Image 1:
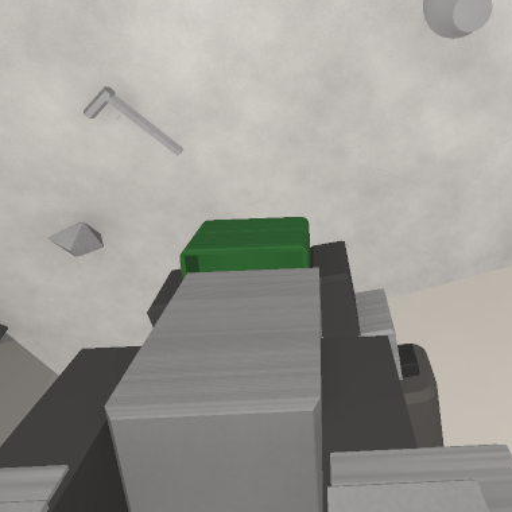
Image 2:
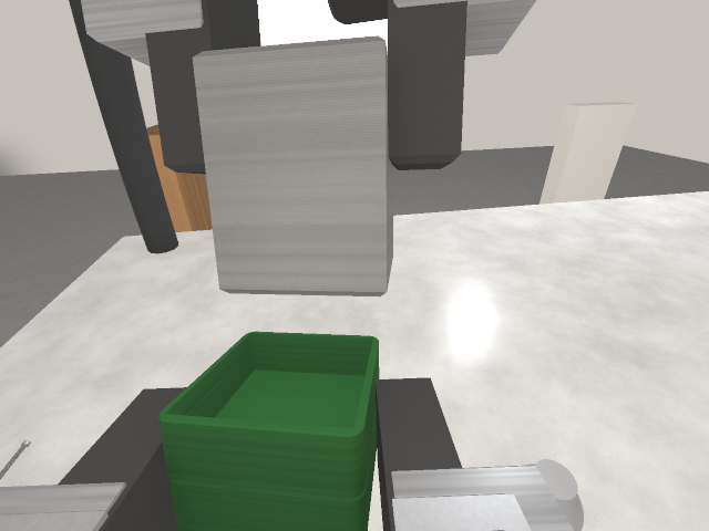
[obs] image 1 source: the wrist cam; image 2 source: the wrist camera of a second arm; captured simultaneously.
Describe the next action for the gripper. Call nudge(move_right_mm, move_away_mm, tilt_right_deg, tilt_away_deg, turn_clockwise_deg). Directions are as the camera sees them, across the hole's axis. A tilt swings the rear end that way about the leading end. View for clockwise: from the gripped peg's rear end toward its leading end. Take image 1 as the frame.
nudge(-4.1, 8.3, 0, 0, 0)
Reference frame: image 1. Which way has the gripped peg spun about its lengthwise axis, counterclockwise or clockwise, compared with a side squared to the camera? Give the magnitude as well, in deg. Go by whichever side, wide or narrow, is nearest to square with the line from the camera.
Counterclockwise, 15°
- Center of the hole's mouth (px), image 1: (248, 304)
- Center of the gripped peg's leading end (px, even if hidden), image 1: (259, 323)
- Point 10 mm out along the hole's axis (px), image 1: (242, 325)
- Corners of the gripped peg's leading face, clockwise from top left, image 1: (195, 274), (314, 269), (318, 368), (208, 373)
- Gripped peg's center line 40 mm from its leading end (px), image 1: (222, 488)
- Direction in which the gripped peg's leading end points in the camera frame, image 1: [-0.02, -0.28, 0.96]
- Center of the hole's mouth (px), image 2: (288, 368)
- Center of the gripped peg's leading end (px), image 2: (321, 275)
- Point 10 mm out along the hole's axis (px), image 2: (285, 324)
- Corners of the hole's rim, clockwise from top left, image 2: (164, 413), (250, 333), (373, 337), (353, 428)
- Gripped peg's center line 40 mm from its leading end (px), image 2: (311, 76)
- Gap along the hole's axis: 19.0 mm
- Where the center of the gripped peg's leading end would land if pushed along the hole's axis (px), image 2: (325, 354)
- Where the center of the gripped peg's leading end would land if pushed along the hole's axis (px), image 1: (268, 283)
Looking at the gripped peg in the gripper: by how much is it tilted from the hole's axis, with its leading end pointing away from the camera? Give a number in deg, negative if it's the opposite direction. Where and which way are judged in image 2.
0
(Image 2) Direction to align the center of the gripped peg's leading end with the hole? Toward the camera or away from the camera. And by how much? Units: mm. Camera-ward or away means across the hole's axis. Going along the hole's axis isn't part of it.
Toward, 4.4 mm
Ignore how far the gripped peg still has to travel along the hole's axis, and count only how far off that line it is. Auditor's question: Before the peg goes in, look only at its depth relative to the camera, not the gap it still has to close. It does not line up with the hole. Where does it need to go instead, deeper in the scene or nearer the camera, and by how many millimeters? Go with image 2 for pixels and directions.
Nearer the camera, 4.4 mm
